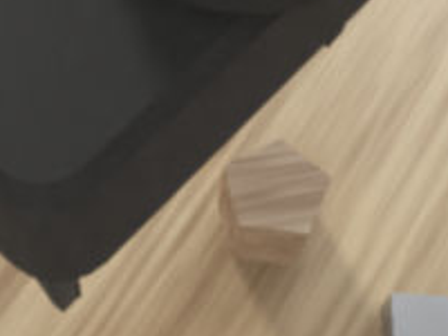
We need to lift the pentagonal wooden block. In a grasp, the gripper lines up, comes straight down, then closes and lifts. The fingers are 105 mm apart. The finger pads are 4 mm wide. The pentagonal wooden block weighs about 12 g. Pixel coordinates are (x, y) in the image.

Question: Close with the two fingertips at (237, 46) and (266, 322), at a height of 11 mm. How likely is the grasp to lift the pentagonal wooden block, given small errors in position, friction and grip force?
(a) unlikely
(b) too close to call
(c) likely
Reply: c
